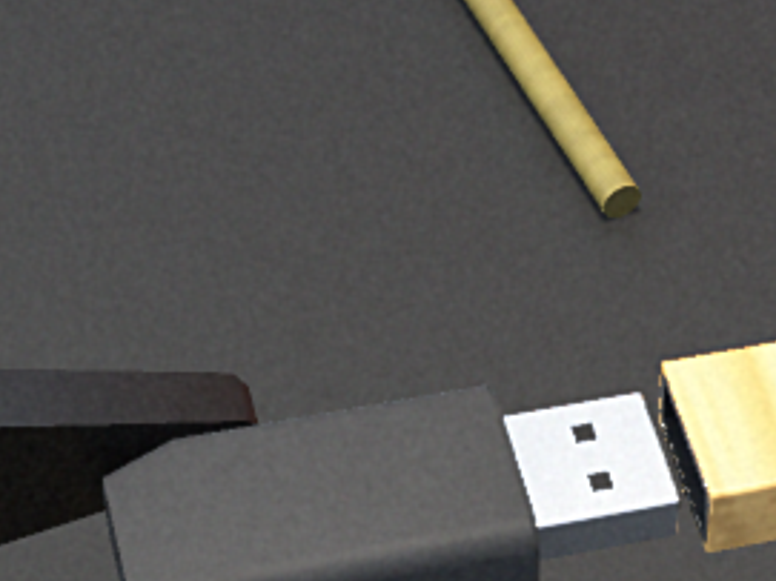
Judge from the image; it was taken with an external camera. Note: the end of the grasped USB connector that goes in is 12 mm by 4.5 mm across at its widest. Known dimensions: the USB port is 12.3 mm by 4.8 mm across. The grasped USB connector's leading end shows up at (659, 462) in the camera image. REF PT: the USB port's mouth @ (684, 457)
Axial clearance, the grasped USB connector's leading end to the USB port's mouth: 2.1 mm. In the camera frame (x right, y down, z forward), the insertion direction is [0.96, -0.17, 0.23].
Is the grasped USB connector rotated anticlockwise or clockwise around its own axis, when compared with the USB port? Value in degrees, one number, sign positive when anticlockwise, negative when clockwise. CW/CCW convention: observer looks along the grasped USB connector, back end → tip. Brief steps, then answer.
Across its tip, its midline runs from (640, 409) to (679, 518)
Matched to the USB port, that would run from (640, 409) to (679, 518)
So it's rolled about 0°
Answer: 0

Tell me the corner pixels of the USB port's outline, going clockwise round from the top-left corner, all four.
(665, 382), (706, 494), (703, 533), (662, 421)

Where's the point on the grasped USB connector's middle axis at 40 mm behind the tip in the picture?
(166, 552)

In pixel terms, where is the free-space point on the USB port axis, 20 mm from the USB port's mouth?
(442, 501)

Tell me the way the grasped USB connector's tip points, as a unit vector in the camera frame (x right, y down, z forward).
[0.96, -0.17, 0.23]
